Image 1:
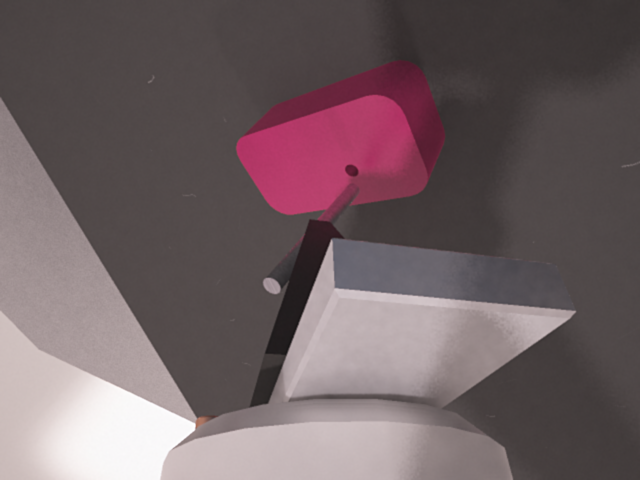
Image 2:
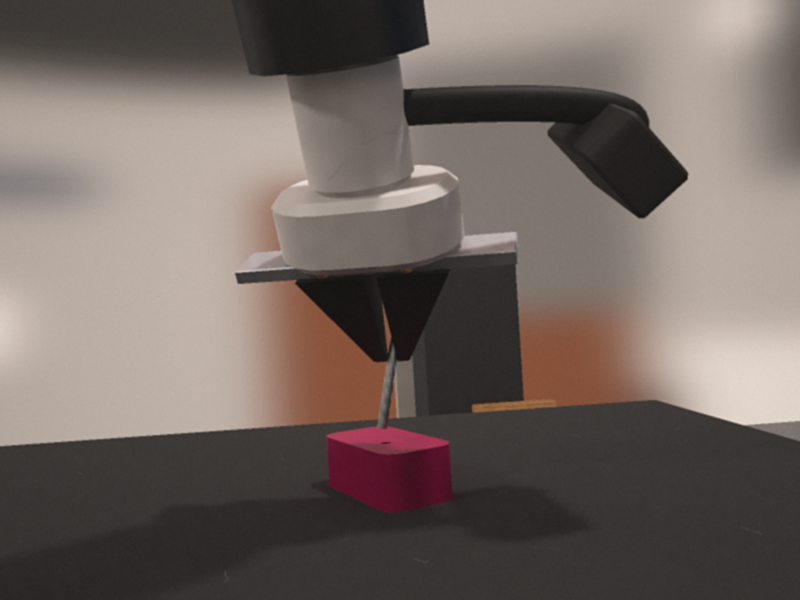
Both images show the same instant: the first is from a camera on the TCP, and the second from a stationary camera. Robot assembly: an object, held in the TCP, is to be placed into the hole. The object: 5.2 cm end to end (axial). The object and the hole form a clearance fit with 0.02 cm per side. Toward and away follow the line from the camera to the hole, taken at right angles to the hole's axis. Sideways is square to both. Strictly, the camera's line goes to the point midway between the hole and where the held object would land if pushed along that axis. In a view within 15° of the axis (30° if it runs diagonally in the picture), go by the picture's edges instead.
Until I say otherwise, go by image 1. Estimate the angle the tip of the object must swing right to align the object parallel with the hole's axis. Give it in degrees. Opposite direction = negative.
-5
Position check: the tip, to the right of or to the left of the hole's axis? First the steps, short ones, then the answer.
Tip at (353, 189), hole at (351, 170)
Gap along the axis ≈ 7.4 mm
Pushed straight in, it lands at (361, 176)
Its miss has a component of 11.2 px right
Scale that way ≈ 3.04 px/mm
Offset = 11.2 / 3.04 = 3.7 mm
Answer: Right
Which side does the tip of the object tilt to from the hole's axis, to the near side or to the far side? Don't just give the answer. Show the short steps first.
If it were straight, the object would be seen about 43° from end-on
It's seen about 33° from end-on
Its rear end leans 43 - 33 = 10° to the near side, so its tip points to the far side
Answer: Far side
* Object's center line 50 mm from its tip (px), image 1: (276, 280)
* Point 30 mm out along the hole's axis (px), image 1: (314, 229)
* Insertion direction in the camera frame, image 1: [0.40, -0.66, 0.63]
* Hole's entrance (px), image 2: (386, 442)
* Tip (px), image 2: (382, 428)
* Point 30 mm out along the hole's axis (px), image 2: (382, 376)
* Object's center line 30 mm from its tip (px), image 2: (391, 361)
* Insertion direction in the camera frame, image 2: [0.06, 1.00, -0.01]
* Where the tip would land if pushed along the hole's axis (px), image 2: (383, 444)
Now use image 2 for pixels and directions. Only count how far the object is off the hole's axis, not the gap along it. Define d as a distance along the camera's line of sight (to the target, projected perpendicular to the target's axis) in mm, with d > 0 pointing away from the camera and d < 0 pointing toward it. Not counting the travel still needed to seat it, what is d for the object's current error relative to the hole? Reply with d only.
-3.4
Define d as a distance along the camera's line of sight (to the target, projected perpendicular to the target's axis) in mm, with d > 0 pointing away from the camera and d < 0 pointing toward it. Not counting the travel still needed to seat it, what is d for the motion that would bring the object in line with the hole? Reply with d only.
3.4
